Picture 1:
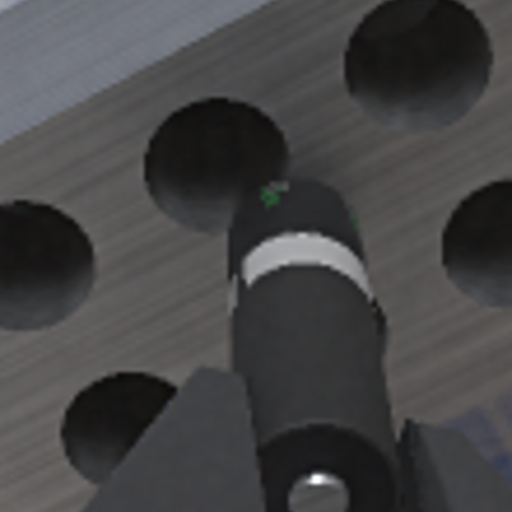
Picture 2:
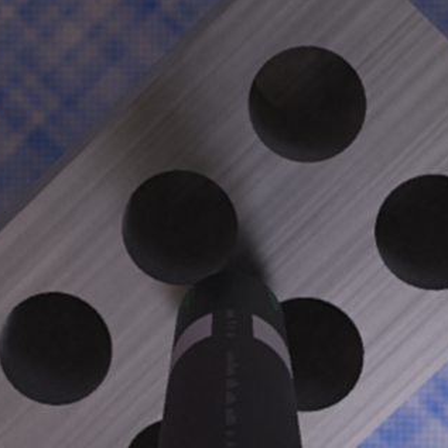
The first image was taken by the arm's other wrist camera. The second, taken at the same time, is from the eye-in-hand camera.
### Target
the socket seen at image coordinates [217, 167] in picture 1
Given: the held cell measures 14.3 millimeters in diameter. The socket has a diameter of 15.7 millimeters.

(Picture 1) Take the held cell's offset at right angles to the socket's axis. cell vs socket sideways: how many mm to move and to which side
7 mm, left
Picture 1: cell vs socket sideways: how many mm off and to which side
7 mm, right
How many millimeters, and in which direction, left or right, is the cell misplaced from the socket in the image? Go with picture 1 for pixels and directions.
7 mm, right
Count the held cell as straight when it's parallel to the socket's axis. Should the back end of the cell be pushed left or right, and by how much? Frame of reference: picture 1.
Right, 3°
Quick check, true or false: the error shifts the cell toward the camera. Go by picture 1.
False
